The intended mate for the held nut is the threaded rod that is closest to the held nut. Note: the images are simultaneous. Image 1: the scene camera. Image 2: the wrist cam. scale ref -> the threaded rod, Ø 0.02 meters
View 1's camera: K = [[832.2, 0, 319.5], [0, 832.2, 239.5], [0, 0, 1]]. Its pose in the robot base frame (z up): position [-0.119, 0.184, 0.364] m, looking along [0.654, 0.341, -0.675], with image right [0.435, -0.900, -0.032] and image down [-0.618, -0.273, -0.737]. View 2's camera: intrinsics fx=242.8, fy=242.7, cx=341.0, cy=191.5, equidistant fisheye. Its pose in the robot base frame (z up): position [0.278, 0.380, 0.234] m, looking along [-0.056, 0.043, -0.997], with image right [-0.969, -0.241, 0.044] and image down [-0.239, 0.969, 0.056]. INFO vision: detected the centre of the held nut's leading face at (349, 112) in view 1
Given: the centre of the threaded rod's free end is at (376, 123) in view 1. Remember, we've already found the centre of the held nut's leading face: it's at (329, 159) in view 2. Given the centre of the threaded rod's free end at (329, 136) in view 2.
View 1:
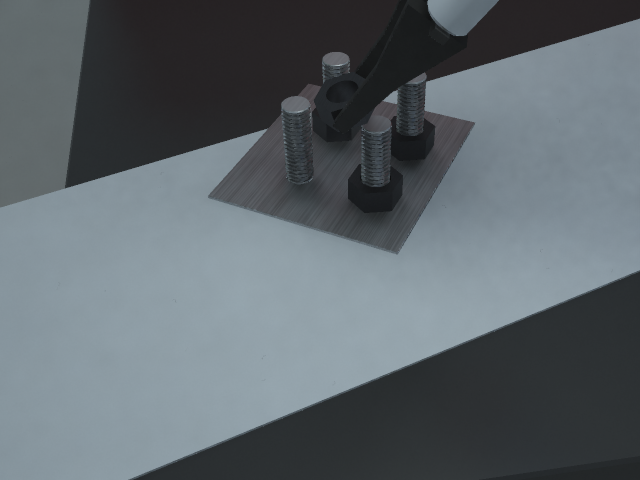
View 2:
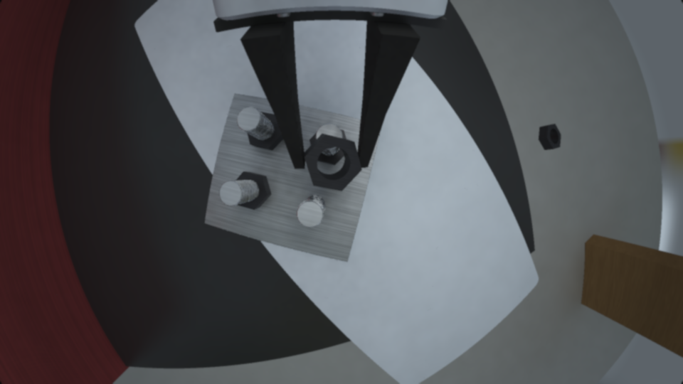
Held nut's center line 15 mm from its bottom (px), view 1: (343, 94)
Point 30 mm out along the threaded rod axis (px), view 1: (377, 82)
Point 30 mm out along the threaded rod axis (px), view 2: (328, 127)
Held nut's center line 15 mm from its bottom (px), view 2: (333, 163)
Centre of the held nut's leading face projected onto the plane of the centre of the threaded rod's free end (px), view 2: (329, 160)
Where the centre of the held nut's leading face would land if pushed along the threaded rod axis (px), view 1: (349, 121)
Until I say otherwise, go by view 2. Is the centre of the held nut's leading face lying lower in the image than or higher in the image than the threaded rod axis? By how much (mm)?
Lower, 17 mm
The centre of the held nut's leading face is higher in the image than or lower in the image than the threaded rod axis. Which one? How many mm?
Lower, 17 mm
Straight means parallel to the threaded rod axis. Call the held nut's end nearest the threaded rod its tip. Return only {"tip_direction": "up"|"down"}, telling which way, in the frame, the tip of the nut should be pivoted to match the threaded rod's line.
{"tip_direction": "down"}
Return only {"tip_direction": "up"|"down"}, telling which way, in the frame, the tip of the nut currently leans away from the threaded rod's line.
{"tip_direction": "up"}
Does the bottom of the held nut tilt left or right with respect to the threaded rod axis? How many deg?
Left, 9°
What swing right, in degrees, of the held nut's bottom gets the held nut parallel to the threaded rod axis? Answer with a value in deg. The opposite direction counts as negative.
9
